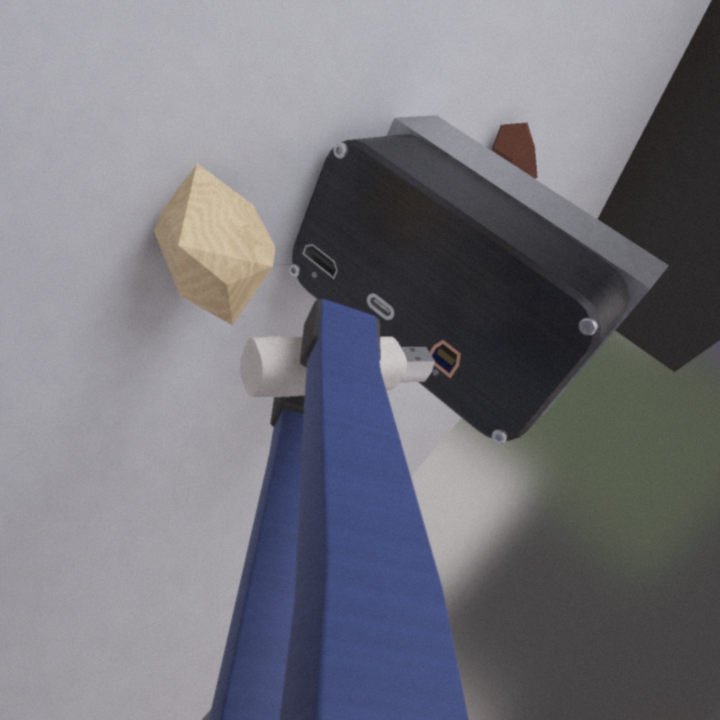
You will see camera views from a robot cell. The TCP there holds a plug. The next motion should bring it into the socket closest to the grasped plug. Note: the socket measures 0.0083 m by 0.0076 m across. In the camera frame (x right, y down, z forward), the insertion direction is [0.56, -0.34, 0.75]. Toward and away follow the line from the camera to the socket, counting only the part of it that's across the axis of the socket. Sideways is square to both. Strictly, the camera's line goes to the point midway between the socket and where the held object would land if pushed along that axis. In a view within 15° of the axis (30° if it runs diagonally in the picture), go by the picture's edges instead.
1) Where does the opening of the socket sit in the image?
(444, 357)

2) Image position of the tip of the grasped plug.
(425, 362)

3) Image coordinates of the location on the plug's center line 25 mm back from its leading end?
(351, 364)

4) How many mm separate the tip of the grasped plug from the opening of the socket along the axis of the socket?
18.7 mm

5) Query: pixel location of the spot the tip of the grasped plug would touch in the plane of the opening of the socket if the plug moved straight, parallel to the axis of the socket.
(453, 342)

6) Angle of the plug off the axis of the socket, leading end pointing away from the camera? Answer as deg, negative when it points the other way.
-9

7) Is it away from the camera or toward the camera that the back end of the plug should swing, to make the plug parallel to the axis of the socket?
toward

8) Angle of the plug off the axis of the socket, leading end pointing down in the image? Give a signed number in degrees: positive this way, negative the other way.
26

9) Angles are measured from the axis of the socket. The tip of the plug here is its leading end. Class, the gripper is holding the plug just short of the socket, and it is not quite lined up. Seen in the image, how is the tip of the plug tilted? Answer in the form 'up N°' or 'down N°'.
down 26°

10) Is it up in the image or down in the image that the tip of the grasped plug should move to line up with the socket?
down

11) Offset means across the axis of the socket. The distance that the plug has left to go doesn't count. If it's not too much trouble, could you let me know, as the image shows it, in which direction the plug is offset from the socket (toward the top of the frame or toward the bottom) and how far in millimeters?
Toward the top of the frame, 2.3 mm

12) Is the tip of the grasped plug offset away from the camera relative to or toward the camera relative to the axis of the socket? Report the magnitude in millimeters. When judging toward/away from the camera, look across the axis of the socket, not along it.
6.2 mm toward

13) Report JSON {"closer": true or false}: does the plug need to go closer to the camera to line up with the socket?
{"closer": false}

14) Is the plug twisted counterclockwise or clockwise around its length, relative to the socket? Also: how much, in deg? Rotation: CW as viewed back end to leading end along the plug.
3° clockwise

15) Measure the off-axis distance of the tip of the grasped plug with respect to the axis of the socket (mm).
6.6
